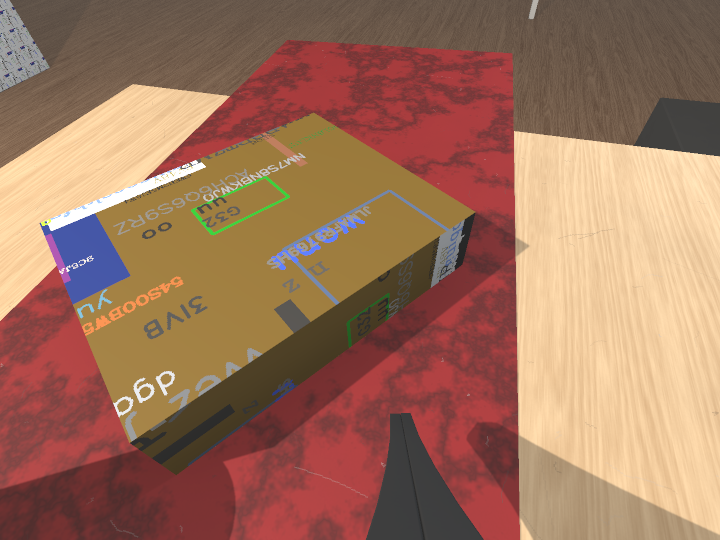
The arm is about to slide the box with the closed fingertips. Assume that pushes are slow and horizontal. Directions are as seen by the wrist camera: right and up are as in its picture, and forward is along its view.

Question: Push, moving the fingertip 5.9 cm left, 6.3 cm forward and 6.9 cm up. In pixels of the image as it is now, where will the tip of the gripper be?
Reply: (271, 237)

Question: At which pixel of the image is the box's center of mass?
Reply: (263, 245)

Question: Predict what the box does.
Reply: It slides along with almost no turn.

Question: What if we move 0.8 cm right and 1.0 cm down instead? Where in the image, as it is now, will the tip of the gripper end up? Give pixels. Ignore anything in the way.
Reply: (423, 451)
